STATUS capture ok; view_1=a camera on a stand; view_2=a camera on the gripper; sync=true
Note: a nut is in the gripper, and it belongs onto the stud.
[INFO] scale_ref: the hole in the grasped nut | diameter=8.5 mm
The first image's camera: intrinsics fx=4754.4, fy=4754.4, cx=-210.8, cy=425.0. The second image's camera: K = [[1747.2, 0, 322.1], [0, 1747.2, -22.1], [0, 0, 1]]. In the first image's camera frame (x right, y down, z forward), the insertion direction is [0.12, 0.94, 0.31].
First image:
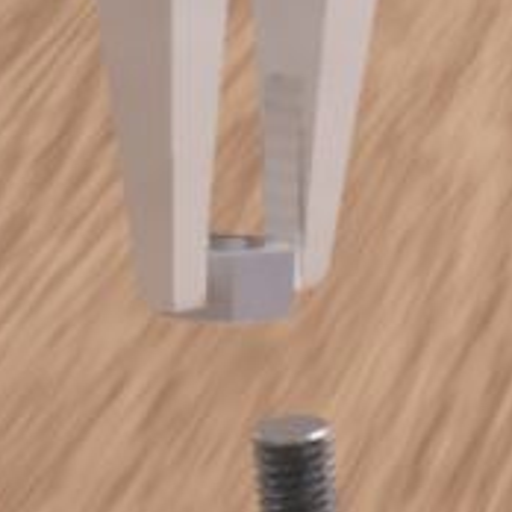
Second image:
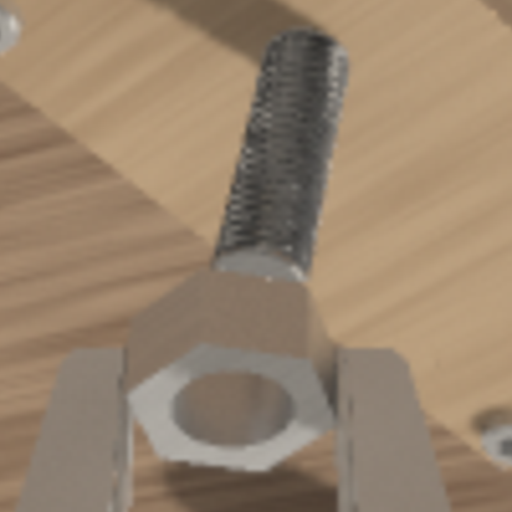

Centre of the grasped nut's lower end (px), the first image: (221, 313)
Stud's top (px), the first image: (290, 427)
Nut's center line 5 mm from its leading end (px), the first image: (222, 262)
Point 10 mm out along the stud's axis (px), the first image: (281, 329)
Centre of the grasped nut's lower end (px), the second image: (233, 330)
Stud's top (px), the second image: (257, 285)
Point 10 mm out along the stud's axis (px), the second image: (234, 388)
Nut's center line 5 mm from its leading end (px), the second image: (233, 388)
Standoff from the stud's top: 11 mm
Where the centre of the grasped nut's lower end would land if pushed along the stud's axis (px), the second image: (259, 220)
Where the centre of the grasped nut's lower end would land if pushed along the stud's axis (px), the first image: (231, 417)

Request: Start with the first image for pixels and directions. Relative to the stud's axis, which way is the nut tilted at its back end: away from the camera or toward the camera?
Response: Away

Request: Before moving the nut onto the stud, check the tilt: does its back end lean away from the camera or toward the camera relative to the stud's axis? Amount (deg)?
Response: 8° away

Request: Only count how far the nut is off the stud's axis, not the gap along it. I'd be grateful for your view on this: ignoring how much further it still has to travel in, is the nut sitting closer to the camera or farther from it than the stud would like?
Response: farther

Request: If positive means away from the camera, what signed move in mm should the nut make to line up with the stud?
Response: -5 mm

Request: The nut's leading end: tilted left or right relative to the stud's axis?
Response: Left

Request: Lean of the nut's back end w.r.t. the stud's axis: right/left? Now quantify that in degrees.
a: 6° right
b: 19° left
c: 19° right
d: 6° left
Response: a
